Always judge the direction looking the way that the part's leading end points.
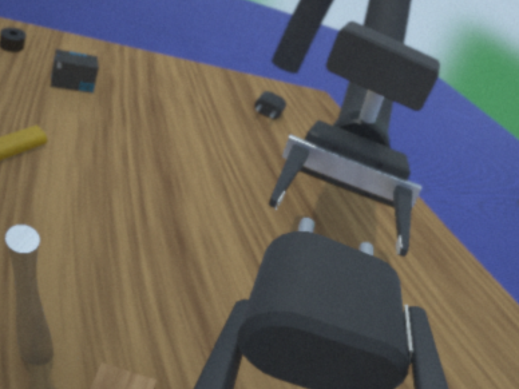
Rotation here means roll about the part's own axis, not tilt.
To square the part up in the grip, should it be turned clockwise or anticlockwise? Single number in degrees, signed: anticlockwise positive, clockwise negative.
25

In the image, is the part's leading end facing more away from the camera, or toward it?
away
